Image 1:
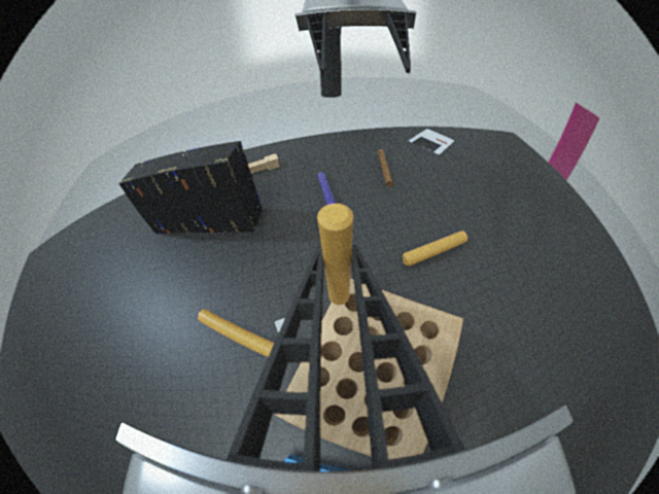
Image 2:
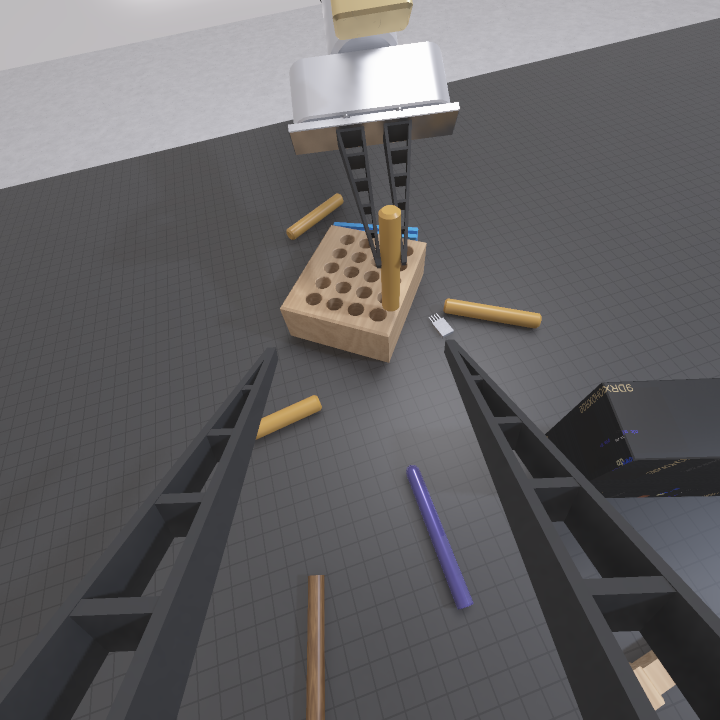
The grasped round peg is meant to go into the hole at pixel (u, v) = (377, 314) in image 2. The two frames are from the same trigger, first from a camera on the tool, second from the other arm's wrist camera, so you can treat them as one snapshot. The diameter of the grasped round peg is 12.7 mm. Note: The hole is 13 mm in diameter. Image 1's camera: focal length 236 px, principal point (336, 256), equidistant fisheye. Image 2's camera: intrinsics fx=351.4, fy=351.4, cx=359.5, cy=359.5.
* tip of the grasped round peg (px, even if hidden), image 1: (339, 296)
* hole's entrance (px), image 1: (354, 302)
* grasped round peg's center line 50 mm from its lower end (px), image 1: (337, 255)
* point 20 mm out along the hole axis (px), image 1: (355, 288)
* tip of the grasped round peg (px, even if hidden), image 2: (390, 306)
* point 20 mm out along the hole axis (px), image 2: (376, 296)
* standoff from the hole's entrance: 7.9 mm
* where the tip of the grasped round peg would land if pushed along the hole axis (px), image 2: (390, 313)
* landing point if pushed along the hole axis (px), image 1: (339, 301)
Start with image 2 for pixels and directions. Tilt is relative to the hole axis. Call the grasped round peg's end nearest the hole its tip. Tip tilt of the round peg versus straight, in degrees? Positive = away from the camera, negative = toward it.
-3°
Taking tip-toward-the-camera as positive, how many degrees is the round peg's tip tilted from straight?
3 degrees
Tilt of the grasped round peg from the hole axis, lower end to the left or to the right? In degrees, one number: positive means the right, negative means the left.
0
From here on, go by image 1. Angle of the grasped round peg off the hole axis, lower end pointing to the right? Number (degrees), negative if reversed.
0
